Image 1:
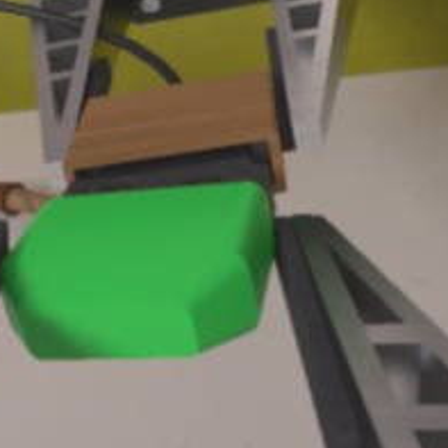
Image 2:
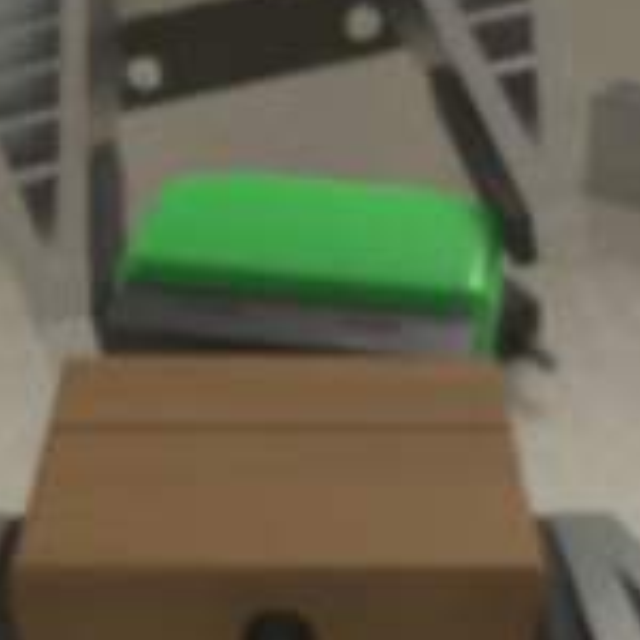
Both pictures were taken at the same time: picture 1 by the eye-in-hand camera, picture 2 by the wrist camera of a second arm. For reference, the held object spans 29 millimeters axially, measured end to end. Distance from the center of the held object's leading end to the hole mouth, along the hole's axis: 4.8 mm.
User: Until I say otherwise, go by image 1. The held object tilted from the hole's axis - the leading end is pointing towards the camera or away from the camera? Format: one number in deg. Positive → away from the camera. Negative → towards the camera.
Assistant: -3

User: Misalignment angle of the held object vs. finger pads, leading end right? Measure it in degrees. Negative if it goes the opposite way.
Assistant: 16

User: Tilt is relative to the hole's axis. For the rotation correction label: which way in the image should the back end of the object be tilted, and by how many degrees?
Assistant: Right, 10°

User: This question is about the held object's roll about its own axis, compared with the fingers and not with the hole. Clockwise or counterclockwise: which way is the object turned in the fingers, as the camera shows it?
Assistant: counterclockwise

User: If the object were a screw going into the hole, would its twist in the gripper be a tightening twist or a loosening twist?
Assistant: It would be a loosening twist of 13 degrees.

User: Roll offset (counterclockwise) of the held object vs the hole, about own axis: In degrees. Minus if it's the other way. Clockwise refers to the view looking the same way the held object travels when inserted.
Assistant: 1

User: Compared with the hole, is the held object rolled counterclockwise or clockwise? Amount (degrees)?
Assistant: 1° counterclockwise

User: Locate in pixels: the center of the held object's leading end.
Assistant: (171,193)

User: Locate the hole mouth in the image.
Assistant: (173,177)

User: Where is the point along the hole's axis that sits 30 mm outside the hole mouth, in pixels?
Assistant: (156,307)

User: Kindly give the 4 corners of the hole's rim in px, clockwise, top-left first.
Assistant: (72,169), (268,139), (276,184), (83,213)

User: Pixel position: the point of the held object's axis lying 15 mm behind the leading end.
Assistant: (141,256)

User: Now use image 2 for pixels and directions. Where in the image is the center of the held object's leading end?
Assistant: (281,381)

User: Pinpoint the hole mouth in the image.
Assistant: (280,416)

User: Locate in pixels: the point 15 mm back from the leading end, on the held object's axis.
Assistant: (314,288)

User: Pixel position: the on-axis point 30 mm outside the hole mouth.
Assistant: (283,233)

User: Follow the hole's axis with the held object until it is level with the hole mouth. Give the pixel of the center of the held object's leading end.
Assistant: (280,416)

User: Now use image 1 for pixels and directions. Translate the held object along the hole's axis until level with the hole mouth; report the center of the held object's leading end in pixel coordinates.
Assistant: (173,177)

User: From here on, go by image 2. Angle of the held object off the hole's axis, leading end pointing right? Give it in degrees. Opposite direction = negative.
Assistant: -10

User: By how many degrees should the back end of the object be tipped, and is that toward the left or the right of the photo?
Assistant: 10°, toward the left.
